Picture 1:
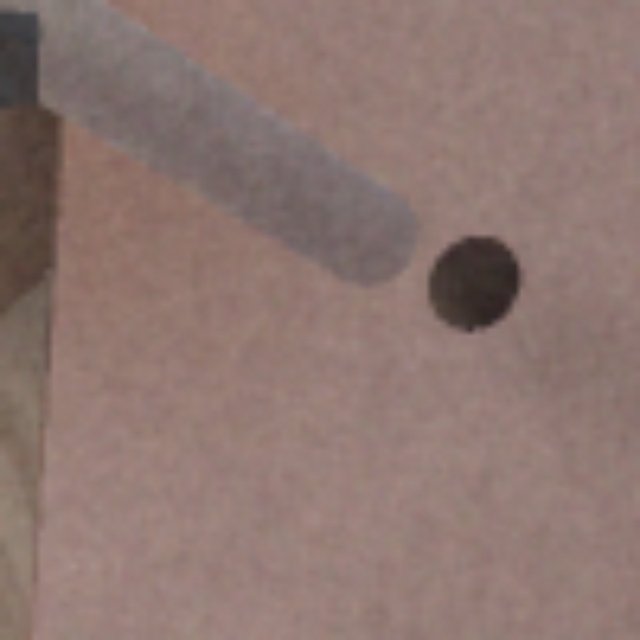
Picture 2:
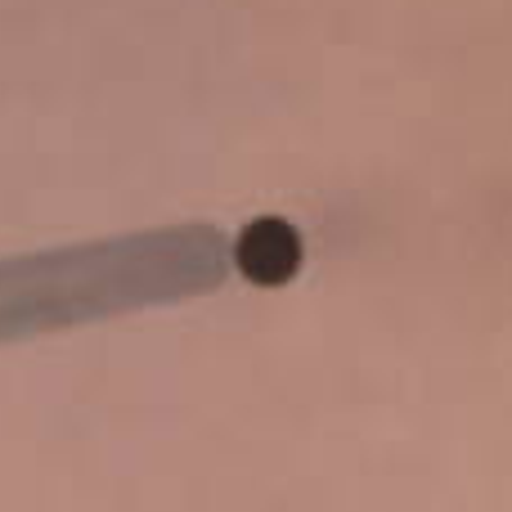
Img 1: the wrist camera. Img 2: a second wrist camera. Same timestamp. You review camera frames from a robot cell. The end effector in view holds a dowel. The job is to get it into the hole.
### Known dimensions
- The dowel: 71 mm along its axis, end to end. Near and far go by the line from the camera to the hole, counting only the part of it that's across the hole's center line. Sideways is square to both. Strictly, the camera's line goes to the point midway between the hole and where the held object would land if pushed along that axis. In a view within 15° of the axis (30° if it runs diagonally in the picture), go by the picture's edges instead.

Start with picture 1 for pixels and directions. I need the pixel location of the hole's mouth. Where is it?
(473, 283)
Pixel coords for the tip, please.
(376, 240)
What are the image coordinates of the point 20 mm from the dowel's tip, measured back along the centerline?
(238, 155)
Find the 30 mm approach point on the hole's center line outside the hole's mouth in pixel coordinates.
(279, 164)
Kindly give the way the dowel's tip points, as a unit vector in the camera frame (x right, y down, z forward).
[0.55, 0.20, 0.81]
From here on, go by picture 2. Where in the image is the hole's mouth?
(268, 251)
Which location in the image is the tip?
(202, 256)
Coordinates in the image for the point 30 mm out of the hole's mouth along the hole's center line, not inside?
(127, 284)
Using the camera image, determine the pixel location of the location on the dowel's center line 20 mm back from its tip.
(98, 280)
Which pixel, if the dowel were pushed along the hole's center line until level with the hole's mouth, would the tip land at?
(270, 240)
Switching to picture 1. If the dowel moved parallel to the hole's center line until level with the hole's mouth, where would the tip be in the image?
(470, 297)
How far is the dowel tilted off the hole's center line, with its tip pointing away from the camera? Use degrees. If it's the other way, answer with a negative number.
0
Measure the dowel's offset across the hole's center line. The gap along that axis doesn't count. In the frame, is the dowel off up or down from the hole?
down
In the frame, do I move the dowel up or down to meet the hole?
up
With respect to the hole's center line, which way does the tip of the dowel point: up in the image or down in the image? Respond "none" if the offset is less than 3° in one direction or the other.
none
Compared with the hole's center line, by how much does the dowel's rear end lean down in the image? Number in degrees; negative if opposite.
0
